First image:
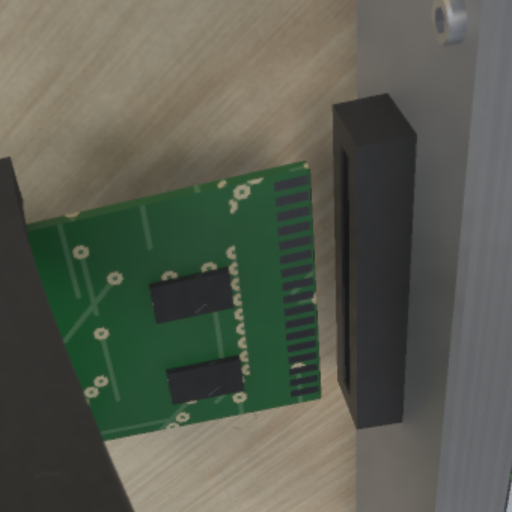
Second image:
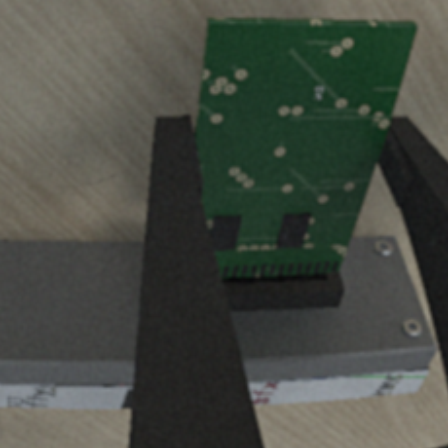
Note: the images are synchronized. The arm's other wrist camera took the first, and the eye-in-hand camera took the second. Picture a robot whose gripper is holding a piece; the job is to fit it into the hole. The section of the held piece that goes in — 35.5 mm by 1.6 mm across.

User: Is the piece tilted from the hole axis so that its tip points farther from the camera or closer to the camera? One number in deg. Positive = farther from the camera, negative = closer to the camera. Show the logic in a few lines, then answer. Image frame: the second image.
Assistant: If it were straight, the piece would be seen about 42° from end-on
It's seen about 40° from end-on
Its tail end leans 42 - 40 = 2° closer to the camera, so its tip points farther from the camera
=> 2

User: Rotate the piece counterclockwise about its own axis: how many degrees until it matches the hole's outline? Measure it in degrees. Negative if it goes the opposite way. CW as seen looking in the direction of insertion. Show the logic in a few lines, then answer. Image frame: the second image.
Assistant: Across its tip, its midline runs from (177, 276) to (338, 269)
Matched to the hole, that would run from (176, 275) to (338, 270)
So it's rolled about 1° counterclockwise
=> -1

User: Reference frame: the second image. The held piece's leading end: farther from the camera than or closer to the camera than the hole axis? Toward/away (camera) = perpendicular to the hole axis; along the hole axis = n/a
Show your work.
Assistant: The second image: tip at (259, 273), hole at (246, 277)
The first image: tip at (315, 290), hole at (345, 282)
Let g be the gap along the axis, d the offset away from the second image's camera, and s the offset to the right in the second image
s ≈ 2.6 mm
In the second image it looks 1.4 mm out along the axis: 0.67 g + 0.74 d - 0.01 s = 1.4
In the first image it looks 3.6 mm out along the axis: 0.98 g + 0.1 d - 0.17 s = 3.6
Solving: g = 4.3 mm, d = -2.0 mm
=> closer

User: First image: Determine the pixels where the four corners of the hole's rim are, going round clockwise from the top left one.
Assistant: (340, 145), (348, 158), (349, 394), (343, 379)

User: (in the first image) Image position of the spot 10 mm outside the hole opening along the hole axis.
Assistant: (263, 296)

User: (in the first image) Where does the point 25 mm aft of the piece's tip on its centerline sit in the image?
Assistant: (111, 333)

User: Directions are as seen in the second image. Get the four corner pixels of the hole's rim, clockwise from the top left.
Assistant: (162, 273), (324, 269), (327, 279), (163, 283)

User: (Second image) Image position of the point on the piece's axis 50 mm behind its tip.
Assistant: (304, 83)

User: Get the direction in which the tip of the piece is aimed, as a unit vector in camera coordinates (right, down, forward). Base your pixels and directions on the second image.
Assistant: [0.01, 0.78, 0.62]

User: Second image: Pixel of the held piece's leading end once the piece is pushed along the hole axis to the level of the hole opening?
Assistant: (256, 286)

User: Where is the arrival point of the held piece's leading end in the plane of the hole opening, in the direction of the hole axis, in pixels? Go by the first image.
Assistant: (351, 284)

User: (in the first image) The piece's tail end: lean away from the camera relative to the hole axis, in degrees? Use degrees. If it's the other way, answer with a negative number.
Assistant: -1
